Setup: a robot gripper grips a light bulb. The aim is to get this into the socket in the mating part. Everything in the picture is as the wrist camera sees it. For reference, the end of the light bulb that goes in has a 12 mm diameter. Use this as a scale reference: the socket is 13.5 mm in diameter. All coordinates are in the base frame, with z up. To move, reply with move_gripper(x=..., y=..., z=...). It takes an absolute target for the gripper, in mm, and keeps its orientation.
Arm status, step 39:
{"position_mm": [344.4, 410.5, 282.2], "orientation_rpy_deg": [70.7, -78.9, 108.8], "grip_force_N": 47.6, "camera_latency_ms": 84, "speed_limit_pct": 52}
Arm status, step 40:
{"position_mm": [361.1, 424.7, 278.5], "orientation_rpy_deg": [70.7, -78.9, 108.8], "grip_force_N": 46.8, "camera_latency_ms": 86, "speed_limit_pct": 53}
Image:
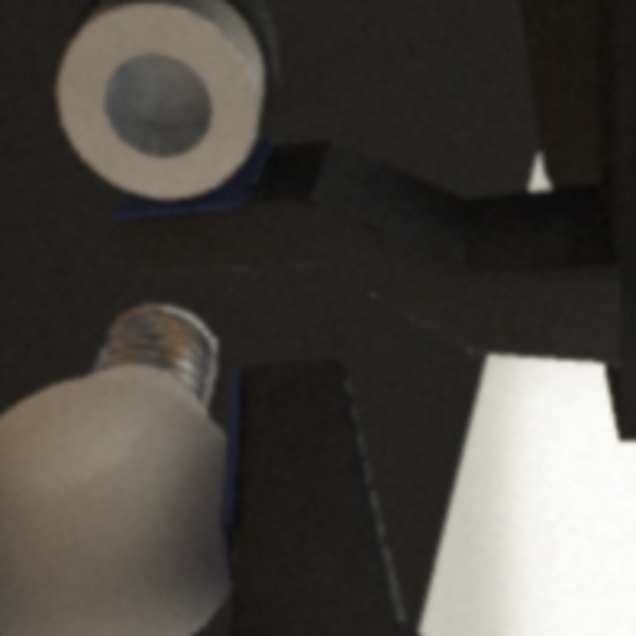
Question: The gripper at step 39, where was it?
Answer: [344.4, 410.5, 282.2]
